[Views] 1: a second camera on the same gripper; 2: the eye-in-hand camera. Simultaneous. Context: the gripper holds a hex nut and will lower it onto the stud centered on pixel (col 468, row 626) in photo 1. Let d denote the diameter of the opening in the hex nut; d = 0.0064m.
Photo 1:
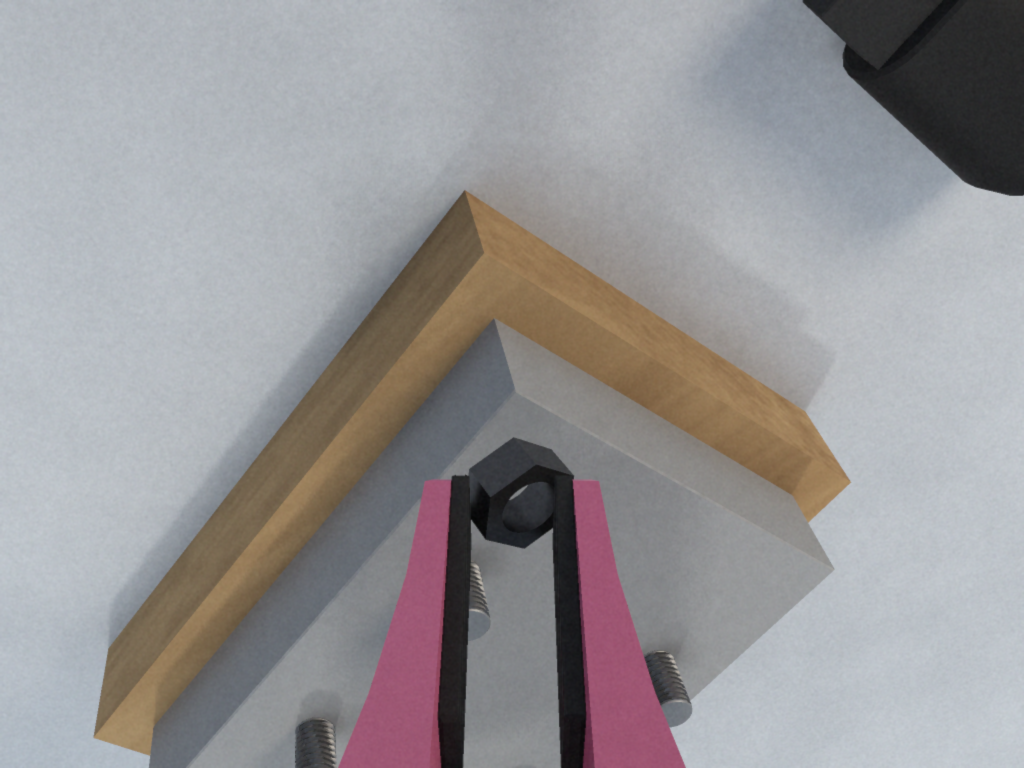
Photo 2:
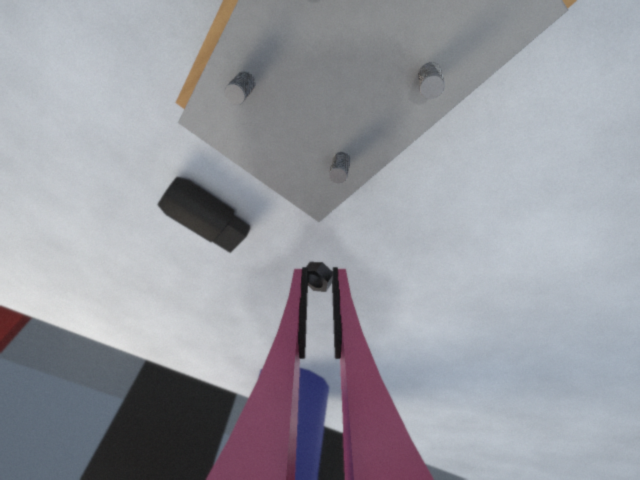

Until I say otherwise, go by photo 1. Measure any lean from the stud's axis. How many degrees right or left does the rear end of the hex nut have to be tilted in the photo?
18° left.

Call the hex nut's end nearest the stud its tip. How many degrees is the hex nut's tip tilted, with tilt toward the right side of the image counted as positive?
-18°

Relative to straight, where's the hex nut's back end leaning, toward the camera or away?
It's leaning away from the camera.

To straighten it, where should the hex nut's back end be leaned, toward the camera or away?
It should be leaned toward the camera.

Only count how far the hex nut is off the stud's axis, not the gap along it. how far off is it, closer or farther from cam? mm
closer, 32 mm

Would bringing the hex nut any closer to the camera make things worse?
Yes

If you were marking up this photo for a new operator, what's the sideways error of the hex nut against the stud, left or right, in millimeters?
Right, 8 mm
